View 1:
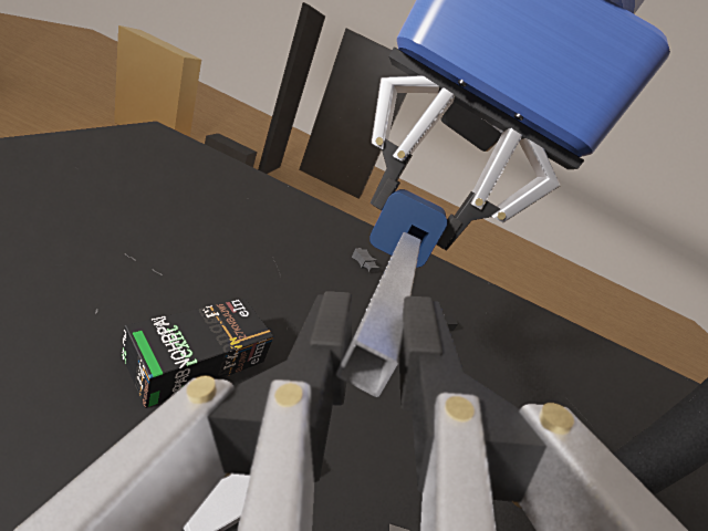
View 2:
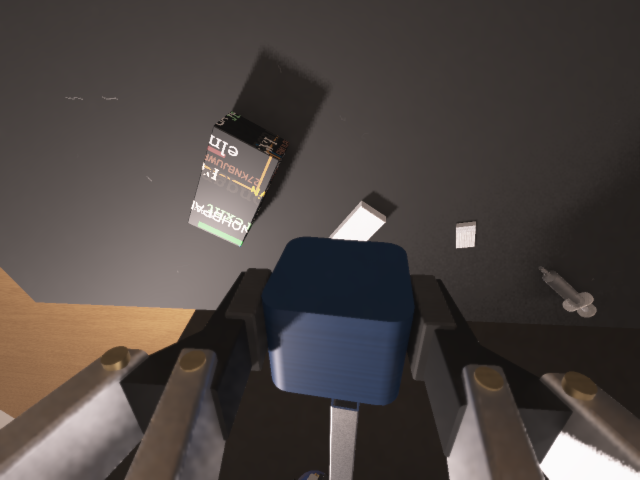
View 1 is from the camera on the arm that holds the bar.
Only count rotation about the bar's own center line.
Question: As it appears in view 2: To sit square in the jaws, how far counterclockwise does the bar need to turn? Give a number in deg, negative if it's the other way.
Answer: -22

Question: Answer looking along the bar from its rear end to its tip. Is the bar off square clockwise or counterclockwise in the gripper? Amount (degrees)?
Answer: clockwise, 22°
